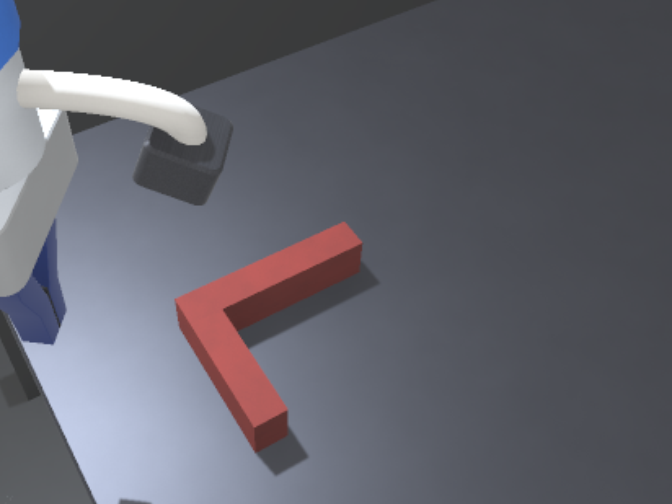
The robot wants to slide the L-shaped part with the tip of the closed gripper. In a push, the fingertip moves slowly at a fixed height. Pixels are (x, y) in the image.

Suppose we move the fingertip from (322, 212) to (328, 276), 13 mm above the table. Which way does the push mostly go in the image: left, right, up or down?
down

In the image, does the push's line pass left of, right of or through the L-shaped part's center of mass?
Right of it

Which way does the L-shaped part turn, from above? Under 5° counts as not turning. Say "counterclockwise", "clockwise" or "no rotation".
clockwise
